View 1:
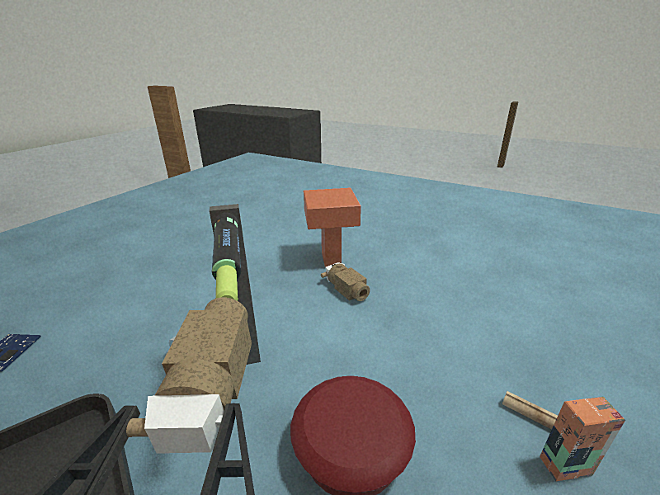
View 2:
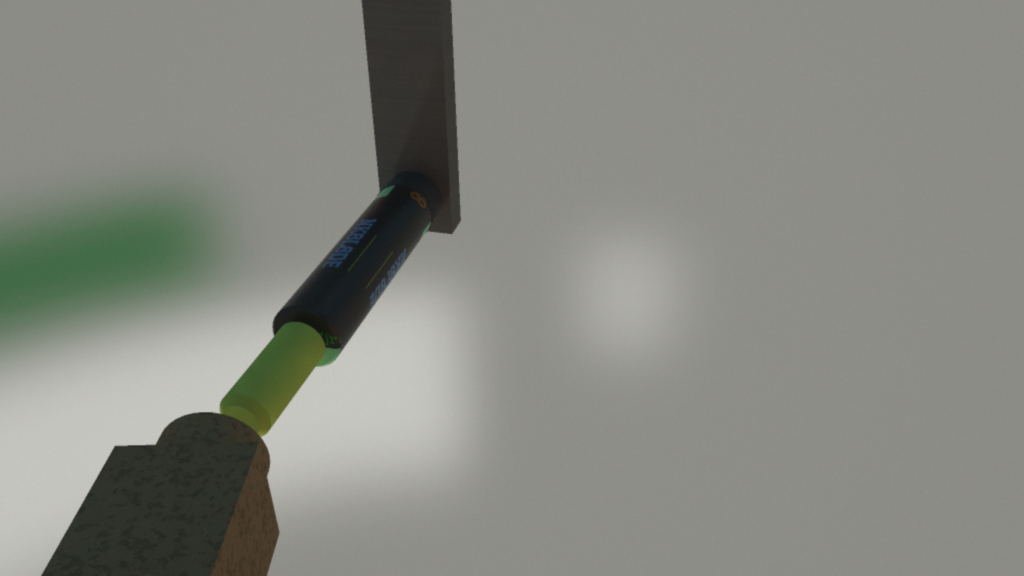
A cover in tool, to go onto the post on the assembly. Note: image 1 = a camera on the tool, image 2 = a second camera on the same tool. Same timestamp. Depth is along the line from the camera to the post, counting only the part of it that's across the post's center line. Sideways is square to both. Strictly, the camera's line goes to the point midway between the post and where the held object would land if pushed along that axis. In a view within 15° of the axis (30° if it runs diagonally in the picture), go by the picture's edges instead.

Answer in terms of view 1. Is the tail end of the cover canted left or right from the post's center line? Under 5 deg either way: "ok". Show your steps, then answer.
Leading end at (226, 313)
50 mm back along its center line: (185, 423)
If it were straight, that would be at (227, 414)
The difference has a component of 42.8 px left
At about 3.49 px/mm, that's 42.8 / 3.49 = 12.3 mm
Its tail end leans asin(12.3 / 50) = 14° that way, so its leading end points right
=> Left

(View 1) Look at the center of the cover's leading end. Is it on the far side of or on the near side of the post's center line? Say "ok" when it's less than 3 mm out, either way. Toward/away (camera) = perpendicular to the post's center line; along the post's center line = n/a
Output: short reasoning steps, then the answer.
View 1: leading end at (226, 313), post at (226, 301)
View 2: leading end at (214, 454), post at (240, 421)
Let g be the gap along the axis, d the offset away from view 1's camera, and s the offset to the right in view 1
s ≈ -0.1 mm
In view 1 it looks 5.2 mm out along the axis: 0.58 g + 0.81 d = 5.2
In view 2 it looks 6.6 mm out along the axis: 0.77 g - 0.56 d + 0.31 s = 6.6
Solving: g = 8.7 mm, d = 0.2 mm
=> ok

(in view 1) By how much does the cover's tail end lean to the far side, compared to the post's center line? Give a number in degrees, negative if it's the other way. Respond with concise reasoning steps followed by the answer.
If it were straight, the cover would be seen about 38° from end-on
It's seen about 43° from end-on
Its tail end leans 43 - 38 = 5° to the far side, so its leading end points to the near side
=> +5

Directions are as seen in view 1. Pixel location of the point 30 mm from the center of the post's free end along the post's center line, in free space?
(227, 348)

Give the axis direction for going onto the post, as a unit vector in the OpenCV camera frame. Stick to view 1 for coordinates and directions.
[-0.25, -0.46, 0.85]

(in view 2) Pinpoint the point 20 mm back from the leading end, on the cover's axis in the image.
(176, 546)

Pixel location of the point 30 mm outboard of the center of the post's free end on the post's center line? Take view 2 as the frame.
(138, 553)

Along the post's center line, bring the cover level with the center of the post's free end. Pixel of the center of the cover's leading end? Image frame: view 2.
(241, 421)

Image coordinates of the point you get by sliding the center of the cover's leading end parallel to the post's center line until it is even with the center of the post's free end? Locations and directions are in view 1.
(226, 301)

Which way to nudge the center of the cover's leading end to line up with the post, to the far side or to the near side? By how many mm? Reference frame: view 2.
Far side, 0.1 mm
